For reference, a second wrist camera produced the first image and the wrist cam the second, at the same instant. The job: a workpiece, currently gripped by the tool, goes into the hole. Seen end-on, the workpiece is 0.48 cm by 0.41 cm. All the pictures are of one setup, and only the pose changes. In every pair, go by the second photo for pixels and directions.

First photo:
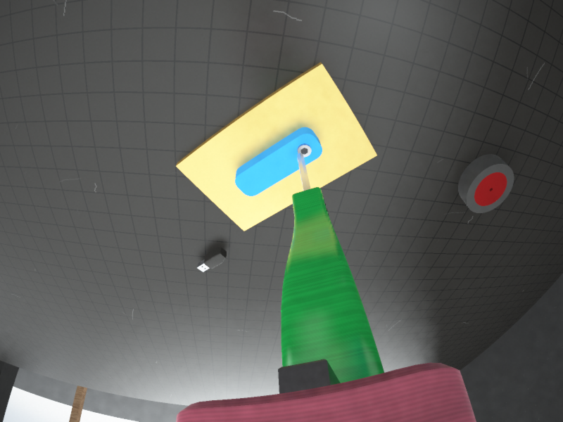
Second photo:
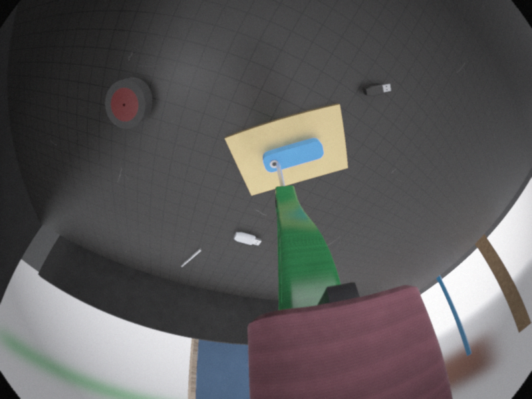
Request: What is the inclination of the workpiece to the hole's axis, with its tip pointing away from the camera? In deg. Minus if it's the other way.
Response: 0
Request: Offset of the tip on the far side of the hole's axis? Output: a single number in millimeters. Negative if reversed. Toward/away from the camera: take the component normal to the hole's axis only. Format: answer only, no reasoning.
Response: -0.3
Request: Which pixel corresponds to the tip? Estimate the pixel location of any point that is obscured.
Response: [278, 164]

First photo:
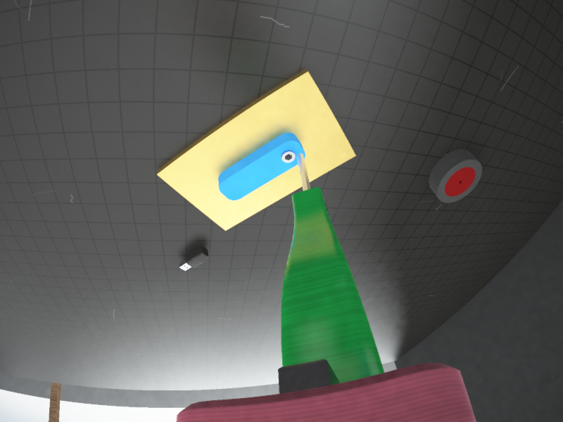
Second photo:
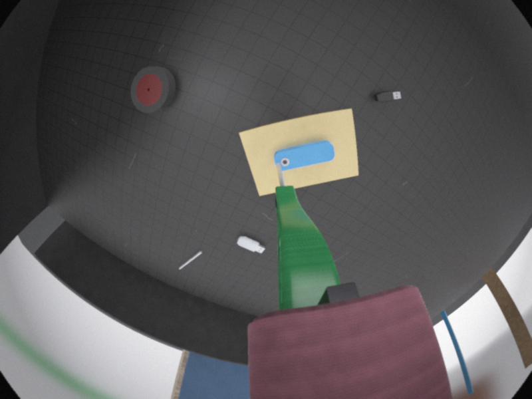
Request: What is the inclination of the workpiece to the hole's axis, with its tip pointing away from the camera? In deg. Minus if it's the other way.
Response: -9
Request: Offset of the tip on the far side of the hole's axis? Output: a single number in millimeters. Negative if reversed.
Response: 0.6
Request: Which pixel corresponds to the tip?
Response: [278, 164]

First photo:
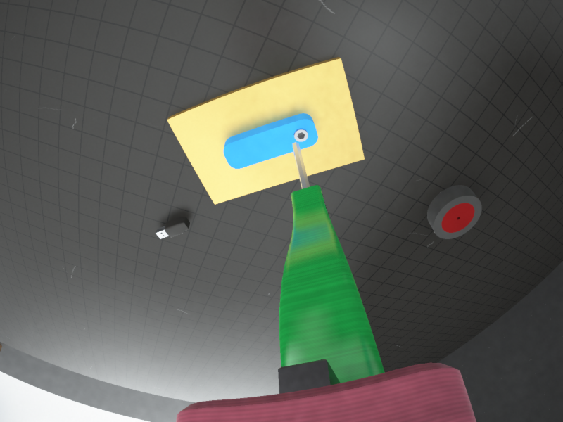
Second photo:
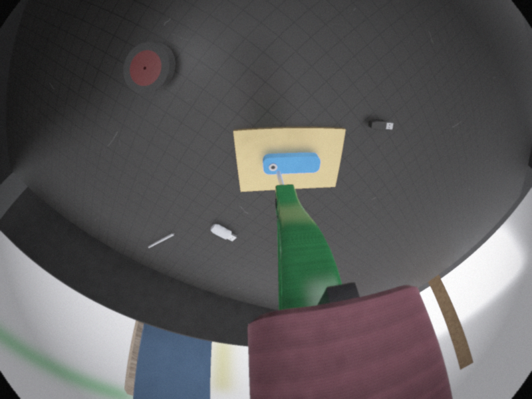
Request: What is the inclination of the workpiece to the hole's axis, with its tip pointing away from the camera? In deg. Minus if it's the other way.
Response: 8
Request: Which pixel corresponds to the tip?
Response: [278, 172]
